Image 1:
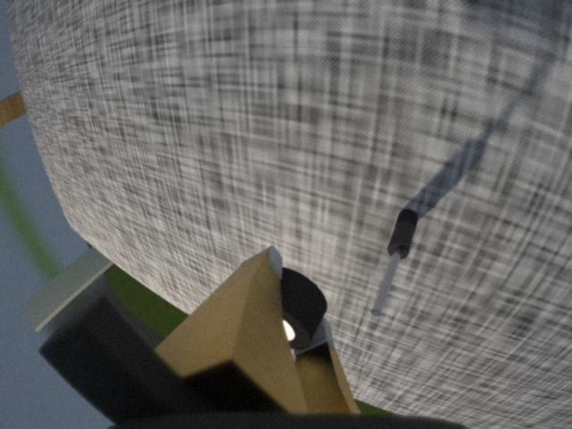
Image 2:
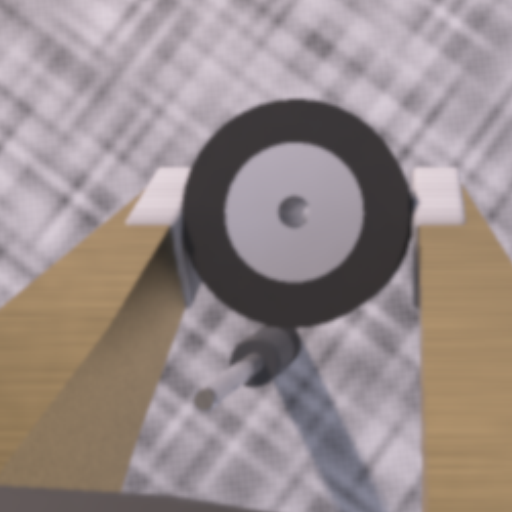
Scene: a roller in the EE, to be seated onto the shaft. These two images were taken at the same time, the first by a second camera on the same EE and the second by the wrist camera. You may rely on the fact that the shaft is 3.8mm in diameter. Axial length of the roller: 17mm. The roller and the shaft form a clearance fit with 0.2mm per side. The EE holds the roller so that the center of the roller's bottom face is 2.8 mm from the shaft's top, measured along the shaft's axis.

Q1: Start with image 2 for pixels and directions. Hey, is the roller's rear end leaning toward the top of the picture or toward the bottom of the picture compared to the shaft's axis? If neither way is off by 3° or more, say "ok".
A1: ok
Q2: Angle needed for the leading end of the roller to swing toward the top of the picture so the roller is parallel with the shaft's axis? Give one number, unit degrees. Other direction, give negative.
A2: 0
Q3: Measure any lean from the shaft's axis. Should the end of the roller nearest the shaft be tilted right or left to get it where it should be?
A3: left
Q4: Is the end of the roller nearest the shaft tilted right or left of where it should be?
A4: right
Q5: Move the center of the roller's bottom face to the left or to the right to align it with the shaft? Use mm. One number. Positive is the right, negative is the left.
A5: -17.3
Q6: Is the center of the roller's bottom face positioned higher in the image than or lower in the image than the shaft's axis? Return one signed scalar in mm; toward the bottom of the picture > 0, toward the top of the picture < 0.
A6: -28.1
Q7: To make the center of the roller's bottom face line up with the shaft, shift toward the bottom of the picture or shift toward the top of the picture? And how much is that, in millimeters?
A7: Down, 28.1 mm
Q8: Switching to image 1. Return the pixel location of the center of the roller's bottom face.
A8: (292, 292)
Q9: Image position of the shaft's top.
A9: (375, 313)
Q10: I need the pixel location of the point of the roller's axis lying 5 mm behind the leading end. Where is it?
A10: (286, 302)
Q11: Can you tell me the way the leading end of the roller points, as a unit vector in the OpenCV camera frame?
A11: [0.45, -0.58, 0.68]
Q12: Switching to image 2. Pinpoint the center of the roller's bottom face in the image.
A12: (315, 216)
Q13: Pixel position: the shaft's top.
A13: (204, 400)
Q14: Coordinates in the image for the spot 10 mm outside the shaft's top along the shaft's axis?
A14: (184, 414)
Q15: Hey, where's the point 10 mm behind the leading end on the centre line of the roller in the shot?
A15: (303, 214)
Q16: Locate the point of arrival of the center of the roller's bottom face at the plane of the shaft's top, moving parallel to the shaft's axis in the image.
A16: (318, 217)
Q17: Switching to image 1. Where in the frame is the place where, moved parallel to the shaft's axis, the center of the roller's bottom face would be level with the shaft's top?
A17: (295, 288)
